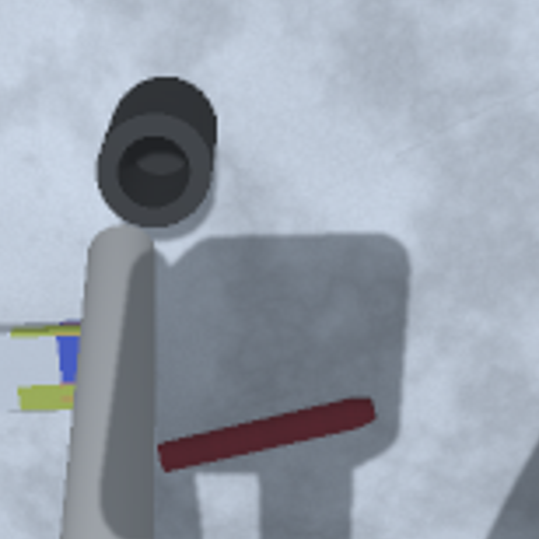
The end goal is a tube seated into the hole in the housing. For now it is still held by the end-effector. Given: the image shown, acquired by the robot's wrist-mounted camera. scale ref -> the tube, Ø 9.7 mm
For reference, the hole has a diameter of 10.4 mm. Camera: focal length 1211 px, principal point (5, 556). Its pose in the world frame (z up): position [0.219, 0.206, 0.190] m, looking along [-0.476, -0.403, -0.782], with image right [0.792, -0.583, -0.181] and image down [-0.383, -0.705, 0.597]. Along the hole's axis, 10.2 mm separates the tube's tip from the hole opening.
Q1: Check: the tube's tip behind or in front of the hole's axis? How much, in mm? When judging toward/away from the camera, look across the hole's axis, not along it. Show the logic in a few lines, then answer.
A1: Tip at (121, 256), hole at (153, 172)
Gap along the axis ≈ 10.2 mm
Pushed straight in, it lands at (129, 228)
Its miss has a component of 60.3 px away from the viewer
Scale that way ≈ 6.73 px/mm
Offset = 60.3 / 6.73 = 9.0 mm
So: 9.0 mm behind

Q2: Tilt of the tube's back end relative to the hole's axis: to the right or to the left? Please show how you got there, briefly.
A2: Tip at (121, 256)
50 mm back along its center line: (110, 476)
If it were straight, that would be at (73, 442)
The difference has a component of 44.4 px to the right
At about 9.15 px/mm, that's 44.4 / 9.15 = 4.9 mm
Its back end leans asin(4.9 / 50) = 6° that way, so its tip points to the left
So: Right

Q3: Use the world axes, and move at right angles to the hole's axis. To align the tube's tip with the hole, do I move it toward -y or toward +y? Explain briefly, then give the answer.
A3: Move to the right ≈ 1.4 mm, along [0.69, -0.72, 0.00]
Move away from the viewer ≈ -9.0 mm, along [-0.72, -0.69, 0.00]
y: 1.4 × -0.72 + -9.0 × -0.69 = 5.2 mm
So: +y

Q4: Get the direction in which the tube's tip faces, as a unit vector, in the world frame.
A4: [-0.02, 0.12, -0.99]

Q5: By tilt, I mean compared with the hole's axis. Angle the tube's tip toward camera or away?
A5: away

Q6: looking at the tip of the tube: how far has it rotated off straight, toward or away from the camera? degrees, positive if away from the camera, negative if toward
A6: -4°

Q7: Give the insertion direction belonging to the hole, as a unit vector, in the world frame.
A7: [0.00, 0.00, -1.00]
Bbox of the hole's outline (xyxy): [117, 135, 190, 207]
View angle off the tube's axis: 28°
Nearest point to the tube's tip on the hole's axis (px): (147, 198)
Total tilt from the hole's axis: 7°
